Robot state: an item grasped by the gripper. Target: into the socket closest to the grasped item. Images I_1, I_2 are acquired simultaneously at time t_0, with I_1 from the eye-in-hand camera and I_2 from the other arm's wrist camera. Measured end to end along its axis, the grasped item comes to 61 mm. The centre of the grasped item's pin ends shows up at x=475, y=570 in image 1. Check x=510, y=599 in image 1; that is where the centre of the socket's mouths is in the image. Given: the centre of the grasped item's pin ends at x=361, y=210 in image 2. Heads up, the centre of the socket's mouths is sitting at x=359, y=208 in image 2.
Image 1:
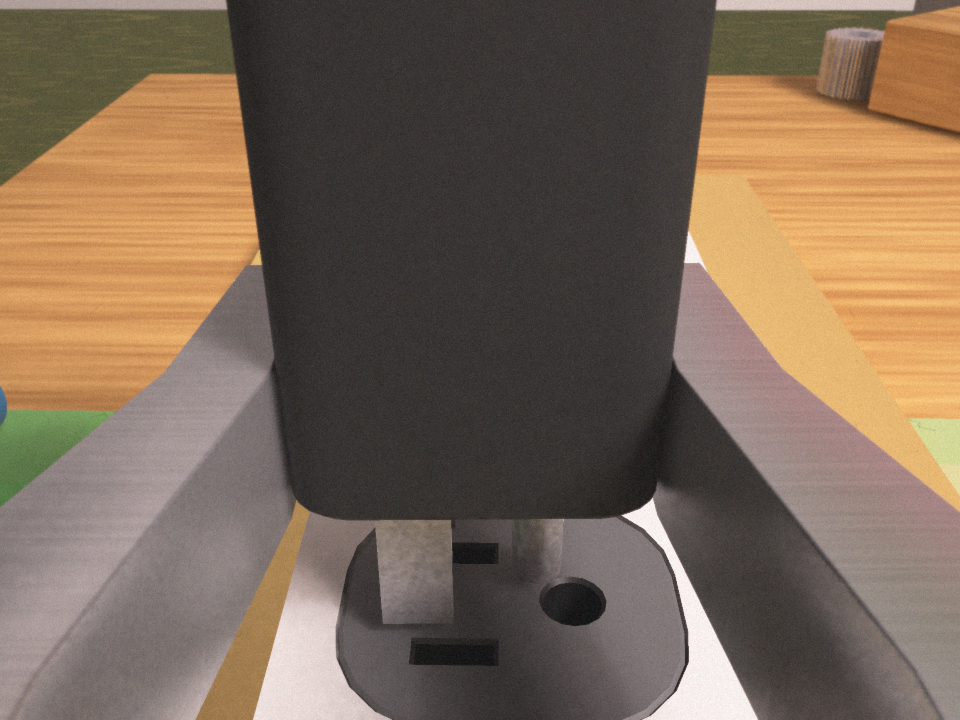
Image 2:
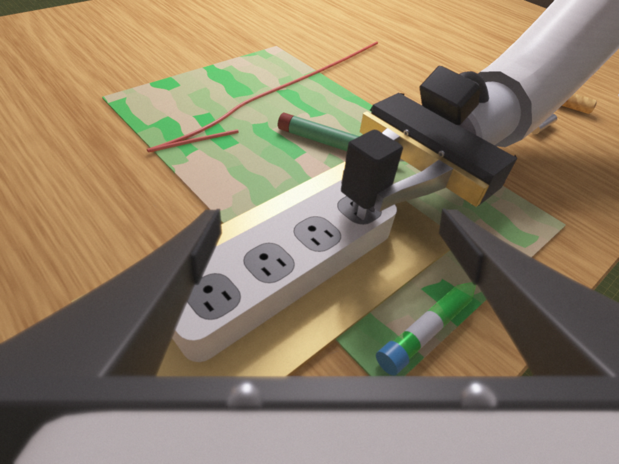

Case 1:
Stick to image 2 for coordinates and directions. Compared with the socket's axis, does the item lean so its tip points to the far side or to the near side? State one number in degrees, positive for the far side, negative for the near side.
0
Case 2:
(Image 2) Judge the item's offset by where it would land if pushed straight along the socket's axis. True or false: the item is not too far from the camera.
True
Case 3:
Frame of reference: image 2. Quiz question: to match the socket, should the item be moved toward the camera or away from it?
Away from it
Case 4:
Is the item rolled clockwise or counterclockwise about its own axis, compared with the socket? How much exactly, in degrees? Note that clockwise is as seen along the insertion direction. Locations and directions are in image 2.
counterclockwise, 2°
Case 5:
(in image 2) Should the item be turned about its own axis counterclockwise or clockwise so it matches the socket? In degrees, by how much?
clockwise, 2°
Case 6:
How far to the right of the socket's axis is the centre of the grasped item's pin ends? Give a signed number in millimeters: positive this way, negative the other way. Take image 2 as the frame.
2
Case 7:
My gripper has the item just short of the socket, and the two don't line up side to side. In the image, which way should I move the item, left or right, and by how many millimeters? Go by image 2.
Left, 2 mm
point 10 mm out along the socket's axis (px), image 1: x=512, y=519
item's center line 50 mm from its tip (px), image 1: x=472, y=28
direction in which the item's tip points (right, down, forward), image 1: [0.00, 0.86, 0.51]
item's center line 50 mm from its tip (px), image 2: x=373, y=157
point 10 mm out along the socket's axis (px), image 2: x=361, y=198
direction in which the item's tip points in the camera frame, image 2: [-0.07, 0.68, 0.73]
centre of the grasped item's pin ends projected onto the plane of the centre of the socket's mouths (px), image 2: x=360, y=212
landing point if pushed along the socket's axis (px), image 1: x=475, y=582
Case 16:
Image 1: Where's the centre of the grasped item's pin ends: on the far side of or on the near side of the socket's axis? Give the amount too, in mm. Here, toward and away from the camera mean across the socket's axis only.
far side, 2 mm
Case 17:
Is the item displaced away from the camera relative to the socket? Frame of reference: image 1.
Yes
